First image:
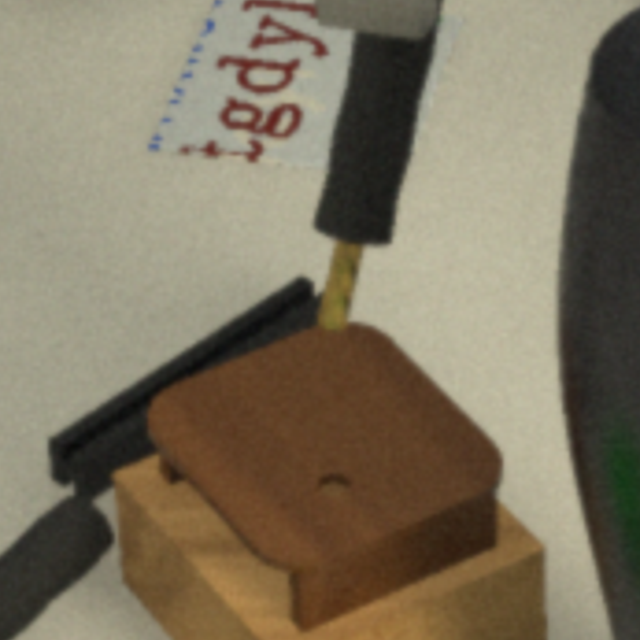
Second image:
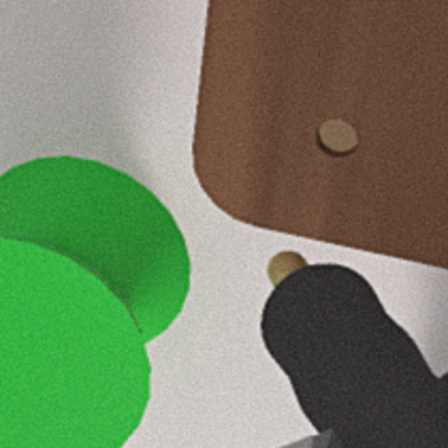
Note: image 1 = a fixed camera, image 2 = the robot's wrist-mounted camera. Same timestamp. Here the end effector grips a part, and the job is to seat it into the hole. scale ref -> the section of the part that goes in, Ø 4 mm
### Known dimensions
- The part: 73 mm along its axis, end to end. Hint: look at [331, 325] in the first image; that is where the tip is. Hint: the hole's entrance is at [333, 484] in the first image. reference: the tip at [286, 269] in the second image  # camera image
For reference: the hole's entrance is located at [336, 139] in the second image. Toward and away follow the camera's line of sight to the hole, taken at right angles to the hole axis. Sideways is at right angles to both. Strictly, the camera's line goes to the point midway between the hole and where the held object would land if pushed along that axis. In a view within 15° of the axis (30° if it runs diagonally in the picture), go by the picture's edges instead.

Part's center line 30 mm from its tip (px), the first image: [378, 116]
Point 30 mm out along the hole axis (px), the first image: [325, 317]
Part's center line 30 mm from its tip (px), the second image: [371, 395]
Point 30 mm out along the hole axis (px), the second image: [284, 262]
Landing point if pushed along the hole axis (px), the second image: [337, 148]
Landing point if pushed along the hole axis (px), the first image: [338, 487]
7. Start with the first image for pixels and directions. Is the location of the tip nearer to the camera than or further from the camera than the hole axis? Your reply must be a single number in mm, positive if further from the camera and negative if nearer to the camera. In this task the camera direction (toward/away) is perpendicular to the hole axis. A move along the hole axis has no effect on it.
-0.8
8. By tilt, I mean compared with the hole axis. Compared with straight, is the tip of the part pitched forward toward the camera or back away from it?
The tip is pitched forward toward the camera.
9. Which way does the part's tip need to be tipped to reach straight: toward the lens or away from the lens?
Away from the lens, by 21.0°.
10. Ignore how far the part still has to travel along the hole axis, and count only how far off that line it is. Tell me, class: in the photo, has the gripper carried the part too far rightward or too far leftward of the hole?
It has carried it too far rightward.
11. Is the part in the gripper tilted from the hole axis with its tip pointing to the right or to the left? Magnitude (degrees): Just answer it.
Left, 14.2°
